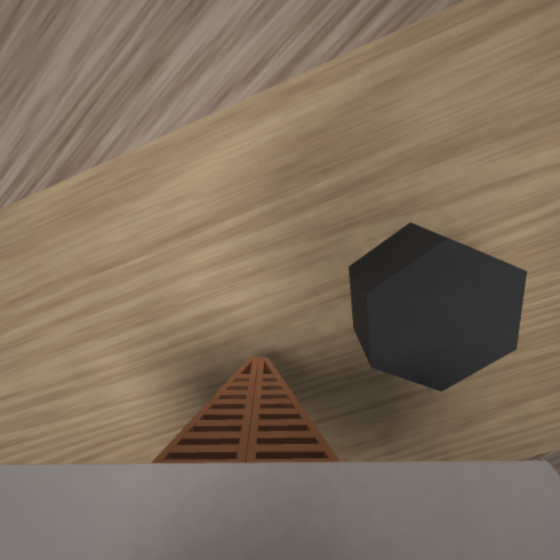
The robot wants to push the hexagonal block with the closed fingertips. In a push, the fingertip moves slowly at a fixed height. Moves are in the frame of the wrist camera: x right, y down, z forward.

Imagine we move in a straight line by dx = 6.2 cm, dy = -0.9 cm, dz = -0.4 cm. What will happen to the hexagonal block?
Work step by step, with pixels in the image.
The push goes from (259, 368) to (406, 348).
In the image, it goes mostly right.
The center of mass is at (425, 304).
The push's line passes below the center of mass.
Pushing right, below the center of mass, turns it counterclockwise.
Answer: It slides, and turns counterclockwise by about 30° (seen from above).
